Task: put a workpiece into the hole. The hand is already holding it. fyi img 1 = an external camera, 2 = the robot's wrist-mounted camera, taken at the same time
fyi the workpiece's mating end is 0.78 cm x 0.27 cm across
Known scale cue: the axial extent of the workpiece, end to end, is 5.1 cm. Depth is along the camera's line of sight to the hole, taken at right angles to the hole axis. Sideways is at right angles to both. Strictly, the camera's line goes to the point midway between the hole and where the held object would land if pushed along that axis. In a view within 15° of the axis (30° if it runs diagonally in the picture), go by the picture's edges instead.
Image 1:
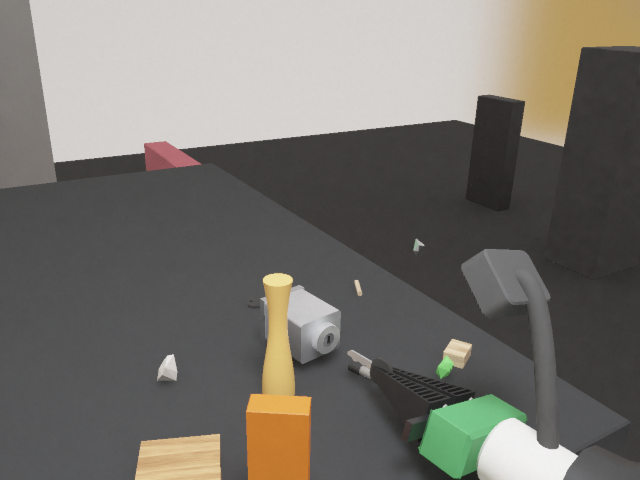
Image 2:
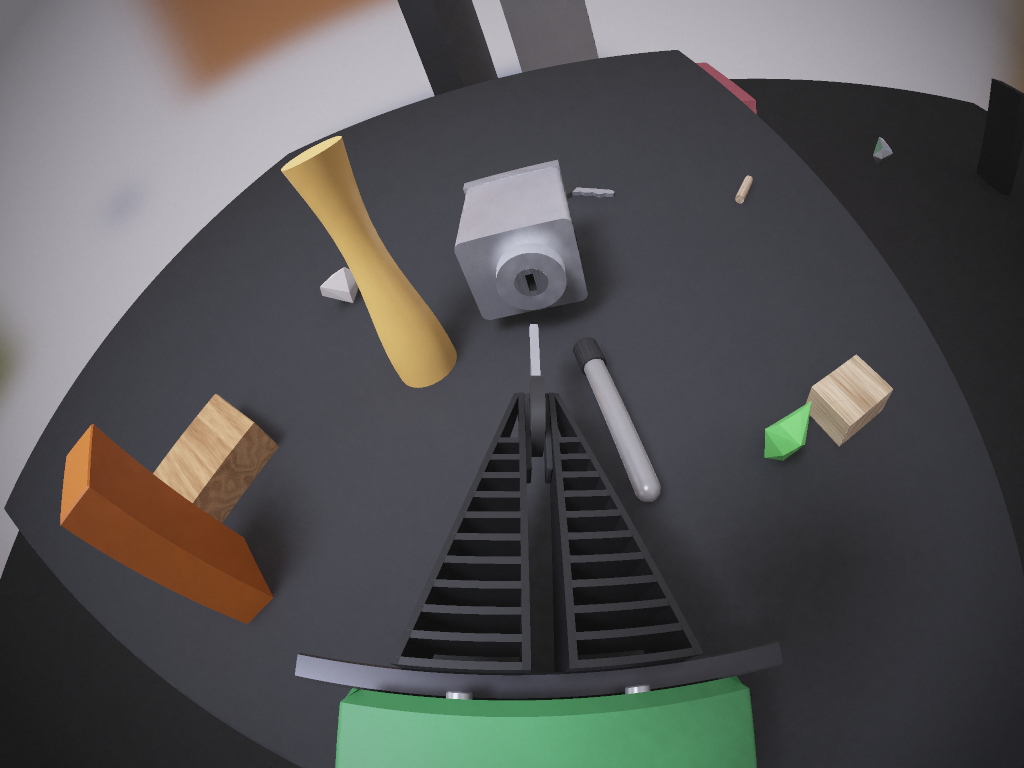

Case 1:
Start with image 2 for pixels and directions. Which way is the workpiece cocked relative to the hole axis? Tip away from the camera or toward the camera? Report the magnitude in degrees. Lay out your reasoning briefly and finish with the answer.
Tip at [533, 327]
50 mm back along its center line: [537, 442]
If it were straight, that would be at [538, 445]
The difference has a component of 3.7 px toward the camera
At about 1.99 px/mm, that's 3.7 / 1.99 = 1.9 mm
Its back end leans asin(1.9 / 50) = 2° that way, so its tip points away from the camera
Final answer: Away, 2 degrees
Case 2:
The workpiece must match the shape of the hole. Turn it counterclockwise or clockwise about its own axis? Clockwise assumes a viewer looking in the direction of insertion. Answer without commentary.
Counterclockwise
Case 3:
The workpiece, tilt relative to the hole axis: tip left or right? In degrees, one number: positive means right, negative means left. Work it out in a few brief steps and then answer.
Tip at [533, 327]
50 mm back along its center line: [537, 442]
If it were straight, that would be at [538, 445]
The difference has a component of 1.4 px left
At about 3.58 px/mm, that's 1.4 / 3.58 = 0.4 mm
Its back end leans asin(0.4 / 50) = 0° that way
Final answer: 0
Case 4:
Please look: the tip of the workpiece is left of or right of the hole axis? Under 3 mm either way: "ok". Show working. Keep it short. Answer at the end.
Tip at [533, 327], hole at [531, 282]
Gap along the axis ≈ 27.4 mm
Pushed straight in, it lands at [531, 282]
Its miss has a component of 0.0 px right
Scale that way ≈ 2.49 px/mm
Offset = 0.0 / 2.49 = 0.0 mm
Final answer: ok
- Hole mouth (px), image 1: [328, 339]
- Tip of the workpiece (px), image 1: [348, 352]
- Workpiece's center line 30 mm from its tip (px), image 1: [372, 366]
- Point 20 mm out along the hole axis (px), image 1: [342, 349]
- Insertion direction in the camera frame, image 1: [-0.64, -0.30, 0.71]
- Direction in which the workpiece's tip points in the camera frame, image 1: [-0.64, -0.27, 0.72]
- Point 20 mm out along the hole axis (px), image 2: [532, 314]
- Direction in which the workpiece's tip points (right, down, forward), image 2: [0.01, -0.72, 0.69]
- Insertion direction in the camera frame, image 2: [0.00, -0.75, 0.66]
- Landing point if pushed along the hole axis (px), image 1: [328, 339]
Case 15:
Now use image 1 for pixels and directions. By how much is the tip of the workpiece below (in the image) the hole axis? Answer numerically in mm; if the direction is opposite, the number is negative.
0.0
